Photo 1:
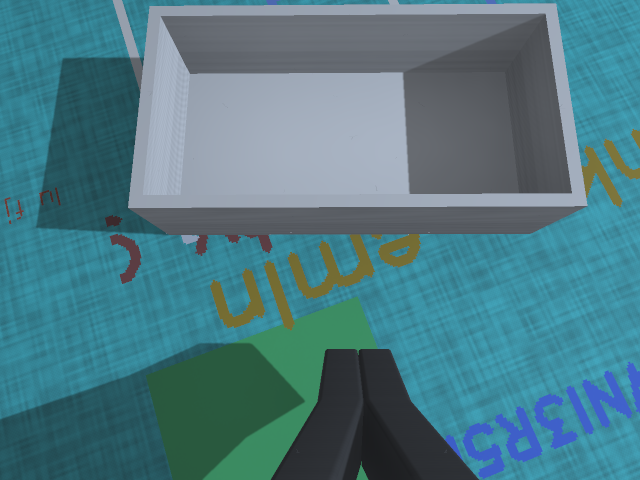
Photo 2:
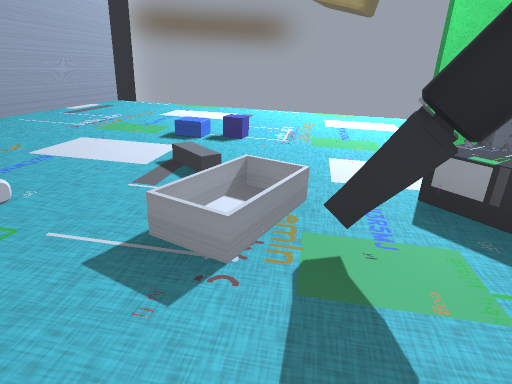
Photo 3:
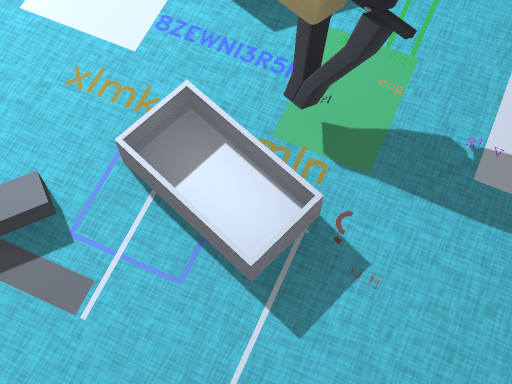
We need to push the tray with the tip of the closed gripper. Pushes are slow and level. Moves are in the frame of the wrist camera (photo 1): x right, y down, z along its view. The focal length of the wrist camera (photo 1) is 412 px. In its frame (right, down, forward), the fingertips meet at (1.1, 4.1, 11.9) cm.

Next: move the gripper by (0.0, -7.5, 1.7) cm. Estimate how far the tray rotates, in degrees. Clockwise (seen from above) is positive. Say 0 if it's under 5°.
0
